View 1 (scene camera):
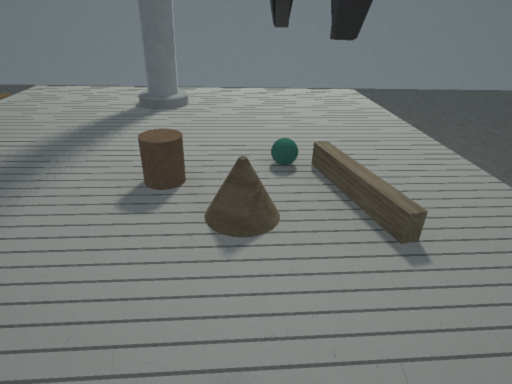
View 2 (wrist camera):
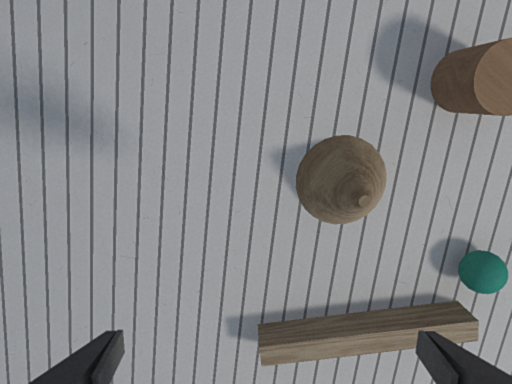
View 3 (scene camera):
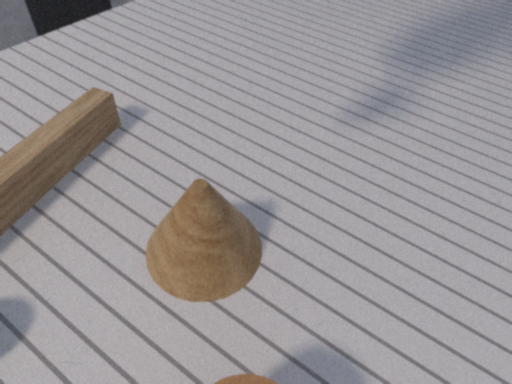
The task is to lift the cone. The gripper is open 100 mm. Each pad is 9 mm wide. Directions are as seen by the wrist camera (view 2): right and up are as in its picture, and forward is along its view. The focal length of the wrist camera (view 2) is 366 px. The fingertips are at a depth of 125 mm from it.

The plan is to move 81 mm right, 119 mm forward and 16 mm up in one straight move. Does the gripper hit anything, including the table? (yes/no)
no

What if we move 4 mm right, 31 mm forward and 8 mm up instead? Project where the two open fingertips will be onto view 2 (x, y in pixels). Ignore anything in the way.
(159, 292) and (393, 293)

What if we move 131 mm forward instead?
(192, 264) and (334, 265)

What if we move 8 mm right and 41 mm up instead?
(148, 219) and (439, 223)
